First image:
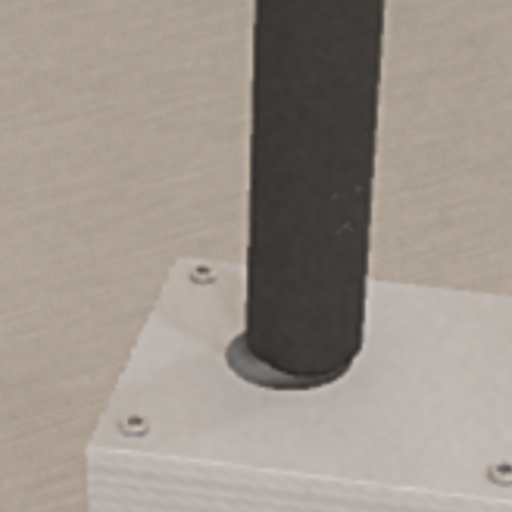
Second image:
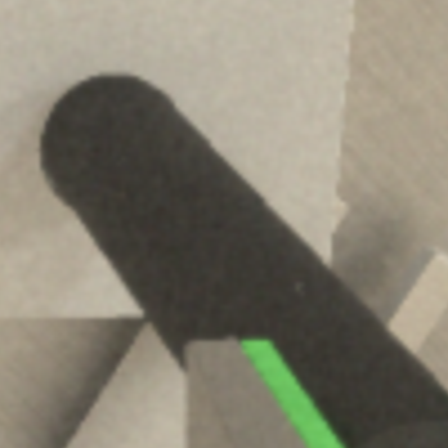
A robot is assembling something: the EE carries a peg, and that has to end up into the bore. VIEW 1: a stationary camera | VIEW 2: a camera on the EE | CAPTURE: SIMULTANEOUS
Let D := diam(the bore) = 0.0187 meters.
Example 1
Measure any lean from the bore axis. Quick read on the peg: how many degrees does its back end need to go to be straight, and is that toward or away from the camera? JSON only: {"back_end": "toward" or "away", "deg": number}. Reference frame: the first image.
{"back_end": "away", "deg": 2.1}
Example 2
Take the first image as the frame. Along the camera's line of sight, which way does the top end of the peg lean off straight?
Toward the camera
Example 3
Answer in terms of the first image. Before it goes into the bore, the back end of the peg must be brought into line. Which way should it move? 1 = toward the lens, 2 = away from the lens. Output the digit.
2
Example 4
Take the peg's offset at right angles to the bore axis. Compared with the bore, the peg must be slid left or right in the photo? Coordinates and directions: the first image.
Left
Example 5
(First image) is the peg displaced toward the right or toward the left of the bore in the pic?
toward the right
